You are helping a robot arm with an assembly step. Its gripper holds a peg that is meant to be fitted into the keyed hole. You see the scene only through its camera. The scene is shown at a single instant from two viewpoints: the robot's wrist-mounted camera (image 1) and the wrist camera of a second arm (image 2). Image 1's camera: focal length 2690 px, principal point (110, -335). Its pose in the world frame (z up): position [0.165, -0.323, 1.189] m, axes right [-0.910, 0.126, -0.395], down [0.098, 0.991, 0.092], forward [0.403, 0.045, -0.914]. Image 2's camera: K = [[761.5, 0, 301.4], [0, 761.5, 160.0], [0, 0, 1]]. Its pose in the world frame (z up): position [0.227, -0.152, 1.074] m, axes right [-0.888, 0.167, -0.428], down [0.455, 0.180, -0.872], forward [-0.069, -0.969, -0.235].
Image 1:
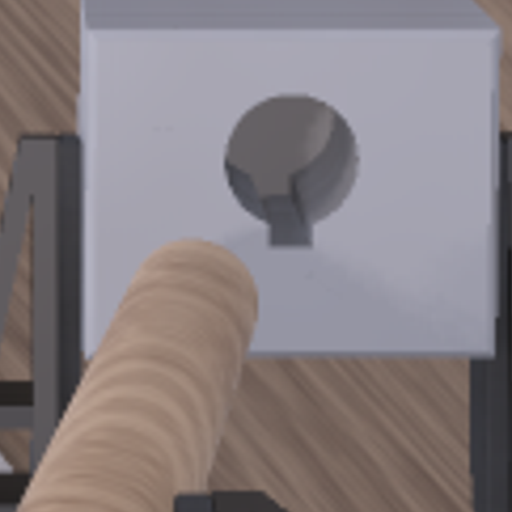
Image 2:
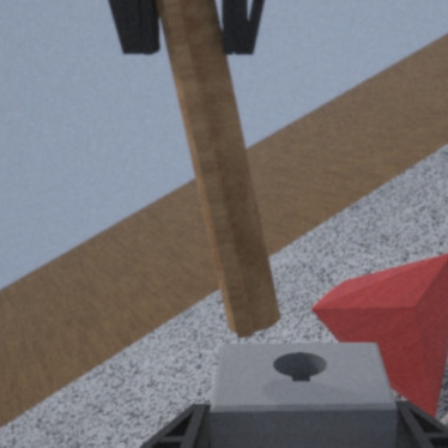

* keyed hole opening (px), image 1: (291, 160)
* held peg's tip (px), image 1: (193, 303)
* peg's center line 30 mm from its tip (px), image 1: (133, 453)
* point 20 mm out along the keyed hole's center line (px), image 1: (325, 234)
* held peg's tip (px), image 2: (254, 321)
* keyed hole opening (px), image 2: (300, 364)
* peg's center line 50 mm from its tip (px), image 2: (190, 21)
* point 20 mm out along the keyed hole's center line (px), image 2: (300, 257)
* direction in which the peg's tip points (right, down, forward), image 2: [0.18, 0.96, 0.20]
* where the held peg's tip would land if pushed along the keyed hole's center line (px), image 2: (255, 384)
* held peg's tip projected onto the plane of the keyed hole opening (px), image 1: (182, 257)

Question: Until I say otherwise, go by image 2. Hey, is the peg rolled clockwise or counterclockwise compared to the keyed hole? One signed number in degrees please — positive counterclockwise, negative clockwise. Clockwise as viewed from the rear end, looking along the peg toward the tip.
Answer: -15

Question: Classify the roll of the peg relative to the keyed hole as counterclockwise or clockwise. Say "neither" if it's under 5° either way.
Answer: clockwise

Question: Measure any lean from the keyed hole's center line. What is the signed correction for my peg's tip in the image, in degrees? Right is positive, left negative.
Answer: -11°

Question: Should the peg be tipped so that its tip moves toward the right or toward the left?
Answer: Its tip should move toward the left.

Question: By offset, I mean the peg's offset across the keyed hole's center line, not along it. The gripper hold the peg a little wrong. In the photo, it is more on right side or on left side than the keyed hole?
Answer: Left side

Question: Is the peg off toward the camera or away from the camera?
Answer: toward the camera

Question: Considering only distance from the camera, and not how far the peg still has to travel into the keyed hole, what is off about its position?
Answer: It is too close to the camera

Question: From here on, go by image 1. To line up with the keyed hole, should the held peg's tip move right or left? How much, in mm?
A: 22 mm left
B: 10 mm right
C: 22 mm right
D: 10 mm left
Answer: B

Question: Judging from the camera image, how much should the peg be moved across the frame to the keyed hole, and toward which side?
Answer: 10 mm toward the right
